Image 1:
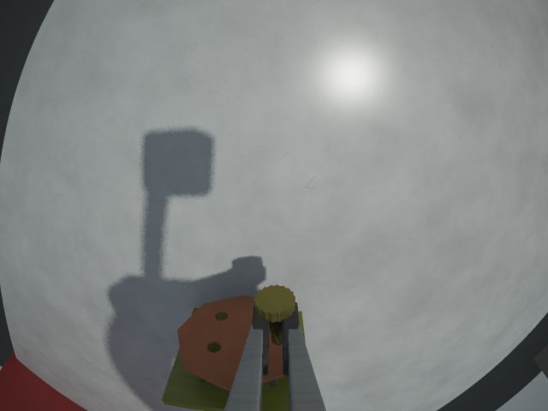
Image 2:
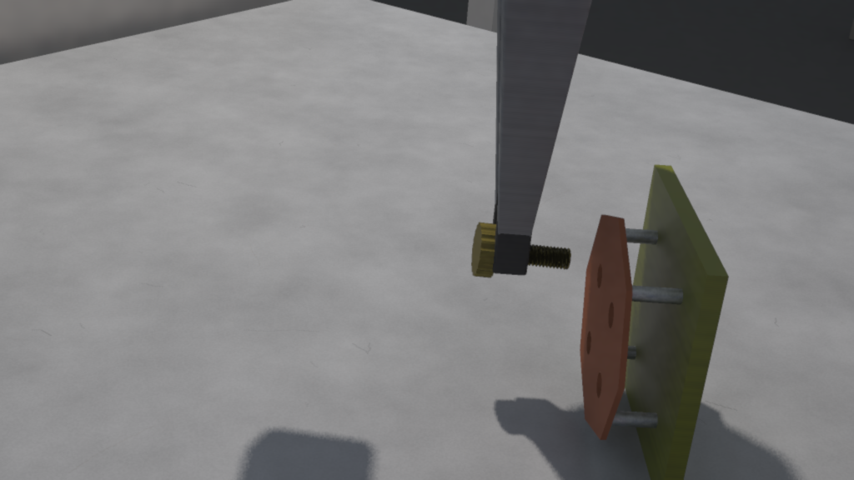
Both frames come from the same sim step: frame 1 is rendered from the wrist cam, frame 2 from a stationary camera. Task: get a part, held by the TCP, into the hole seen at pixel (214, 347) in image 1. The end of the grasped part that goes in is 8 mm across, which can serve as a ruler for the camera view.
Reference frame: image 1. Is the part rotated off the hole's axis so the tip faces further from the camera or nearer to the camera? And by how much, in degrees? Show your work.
Tip at [278, 340]
30 mm back along its center line: [275, 303]
If it were straight, that would be at [279, 299]
The difference has a component of 2.6 px nearer to the camera
At about 1.4 px/mm, that's 2.6 / 1.4 = 1.9 mm
Its rear end leans asin(1.9 / 30) = 4° that way, so its tip points further from the camera
So: Further, 4 degrees
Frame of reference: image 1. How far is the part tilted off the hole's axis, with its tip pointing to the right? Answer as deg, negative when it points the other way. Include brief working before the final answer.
Tip at [278, 340]
30 mm back along its center line: [275, 303]
If it were straight, that would be at [279, 299]
The difference has a component of 4.8 px to the left
At about 2.1 px/mm, that's 4.8 / 2.1 = 2.3 mm
Its rear end leans asin(2.3 / 30) = 4° that way, so its tip points to the right
So: 4
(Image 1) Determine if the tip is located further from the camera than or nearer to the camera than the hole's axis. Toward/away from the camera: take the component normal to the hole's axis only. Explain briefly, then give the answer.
Image 1: tip at [278, 340], hole at [214, 347]
Image 2: tip at [568, 258], hole at [611, 315]
Let g be the gap along the axis, d the offset away from image 1's camera, and s the offset to the right in image 1
s ≈ 36.5 mm
In image 1 it looks -4.1 mm out along the axis: 0.64 g + 0.75 d - 0.14 s = -4.1
In image 2 it looks 16.0 mm out along the axis: 0.98 g + 0.06 d + 0.19 s = 16.0
Solving: g = 9.7 mm, d = -6.9 mm
So: Nearer
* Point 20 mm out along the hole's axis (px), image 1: [208, 324]
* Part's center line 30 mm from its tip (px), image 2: [485, 250]
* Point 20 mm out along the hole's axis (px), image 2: [549, 311]
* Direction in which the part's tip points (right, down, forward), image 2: [0.99, 0.11, 0.11]
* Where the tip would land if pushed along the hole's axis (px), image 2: [596, 260]
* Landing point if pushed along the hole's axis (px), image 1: [278, 350]
